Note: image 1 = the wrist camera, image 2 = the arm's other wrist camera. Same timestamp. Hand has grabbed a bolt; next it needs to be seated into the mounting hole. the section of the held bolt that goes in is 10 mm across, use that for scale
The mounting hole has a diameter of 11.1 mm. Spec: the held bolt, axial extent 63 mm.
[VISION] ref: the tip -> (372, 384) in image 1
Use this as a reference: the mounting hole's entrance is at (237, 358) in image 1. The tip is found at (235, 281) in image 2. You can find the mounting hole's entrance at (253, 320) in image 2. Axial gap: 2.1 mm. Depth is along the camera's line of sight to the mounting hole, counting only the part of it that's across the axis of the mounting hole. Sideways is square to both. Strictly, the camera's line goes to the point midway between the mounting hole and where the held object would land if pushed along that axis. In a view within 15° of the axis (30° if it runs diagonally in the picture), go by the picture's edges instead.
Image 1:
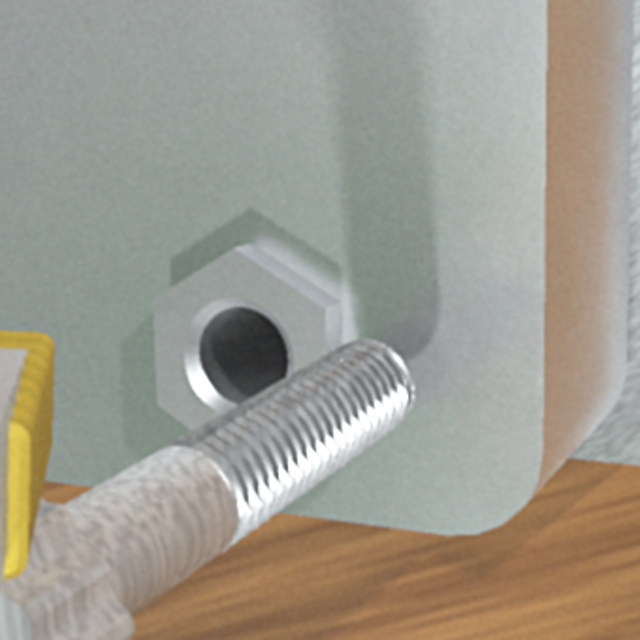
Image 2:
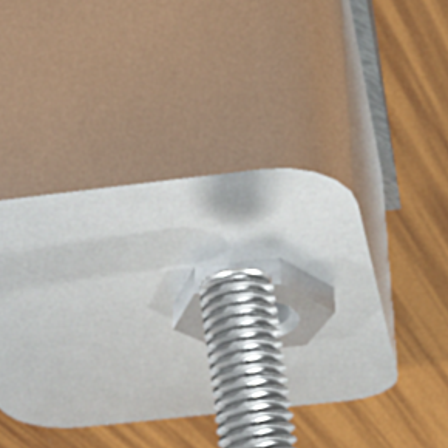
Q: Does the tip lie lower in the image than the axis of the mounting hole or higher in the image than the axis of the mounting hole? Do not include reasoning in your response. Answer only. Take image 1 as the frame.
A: lower

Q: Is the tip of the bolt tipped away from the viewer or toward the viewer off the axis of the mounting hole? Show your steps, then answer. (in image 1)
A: If it were straight, the bolt would be seen about 26° from end-on
It's seen about 33° from end-on
Its back end leans 33 - 26 = 7° away from the viewer, so its tip points toward the viewer
Answer: toward

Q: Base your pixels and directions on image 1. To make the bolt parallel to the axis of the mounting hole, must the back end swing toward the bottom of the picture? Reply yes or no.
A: no

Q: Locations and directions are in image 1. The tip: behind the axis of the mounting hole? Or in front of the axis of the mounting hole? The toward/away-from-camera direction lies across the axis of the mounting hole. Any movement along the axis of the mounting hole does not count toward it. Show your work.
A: Image 1: tip at (372, 384), mounting hole at (237, 358)
Image 2: tip at (235, 281), mounting hole at (253, 320)
Let g be the gap along the axis, d the offset away from image 1's camera, and s the offset downward in image 1
s ≈ 8.7 mm
In image 1 it looks -11.5 mm out along the axis: 0.5 g + 0.86 d - 0.05 s = -11.5
In image 2 it looks -5.2 mm out along the axis: 0.9 g + 0.33 d - 0.28 s = -5.2
Solving: g = 2.1 mm, d = -14.1 mm
Answer: in front

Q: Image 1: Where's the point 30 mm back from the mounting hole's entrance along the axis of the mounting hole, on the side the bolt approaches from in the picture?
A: (81, 426)

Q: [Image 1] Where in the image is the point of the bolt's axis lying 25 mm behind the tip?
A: (239, 469)

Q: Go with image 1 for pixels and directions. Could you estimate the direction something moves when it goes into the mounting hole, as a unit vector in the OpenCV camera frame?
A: [0.46, -0.17, 0.87]

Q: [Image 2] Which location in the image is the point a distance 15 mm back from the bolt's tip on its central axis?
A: (250, 389)

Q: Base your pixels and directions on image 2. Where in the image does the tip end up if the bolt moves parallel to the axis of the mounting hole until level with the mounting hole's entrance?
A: (235, 267)

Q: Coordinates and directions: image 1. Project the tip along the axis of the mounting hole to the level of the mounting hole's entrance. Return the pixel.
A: (380, 379)

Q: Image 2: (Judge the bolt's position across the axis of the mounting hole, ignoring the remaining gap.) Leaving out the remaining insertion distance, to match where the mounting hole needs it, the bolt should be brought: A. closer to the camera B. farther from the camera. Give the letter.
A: B

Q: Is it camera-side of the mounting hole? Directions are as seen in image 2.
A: Yes.

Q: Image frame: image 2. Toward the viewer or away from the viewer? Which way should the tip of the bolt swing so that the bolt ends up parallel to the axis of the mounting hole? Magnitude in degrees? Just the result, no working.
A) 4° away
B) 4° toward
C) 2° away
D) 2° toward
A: A

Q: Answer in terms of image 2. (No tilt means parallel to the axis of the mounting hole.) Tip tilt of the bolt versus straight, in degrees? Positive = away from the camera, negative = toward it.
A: -4°
